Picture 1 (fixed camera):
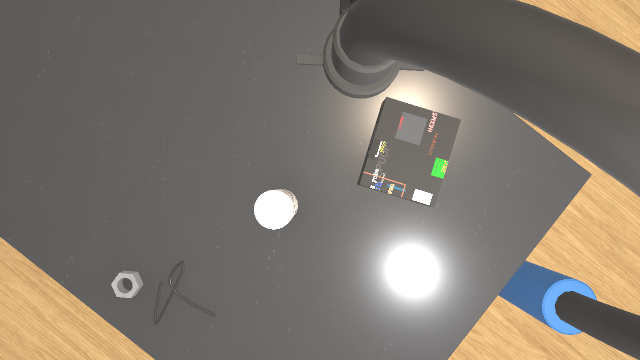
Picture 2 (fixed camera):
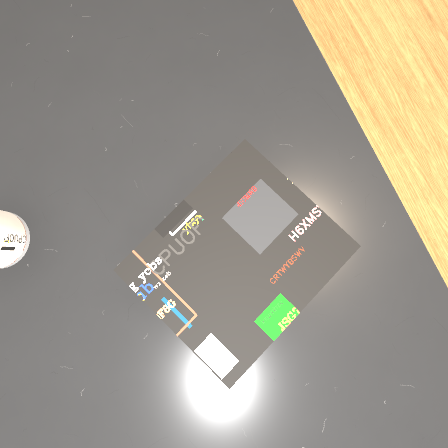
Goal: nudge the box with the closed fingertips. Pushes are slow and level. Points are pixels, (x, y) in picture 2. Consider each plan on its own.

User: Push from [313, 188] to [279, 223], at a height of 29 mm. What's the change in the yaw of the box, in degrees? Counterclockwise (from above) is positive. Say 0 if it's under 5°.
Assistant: 0

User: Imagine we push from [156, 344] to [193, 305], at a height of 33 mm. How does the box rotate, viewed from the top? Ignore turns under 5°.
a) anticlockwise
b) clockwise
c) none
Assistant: c

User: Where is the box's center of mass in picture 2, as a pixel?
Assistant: [236, 258]

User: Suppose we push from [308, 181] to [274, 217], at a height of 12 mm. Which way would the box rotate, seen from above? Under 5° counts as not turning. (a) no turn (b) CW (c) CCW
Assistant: a

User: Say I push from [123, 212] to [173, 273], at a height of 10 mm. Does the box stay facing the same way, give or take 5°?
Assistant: No.

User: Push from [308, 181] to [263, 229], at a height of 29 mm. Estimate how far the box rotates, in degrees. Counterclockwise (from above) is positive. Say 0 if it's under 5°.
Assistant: 0
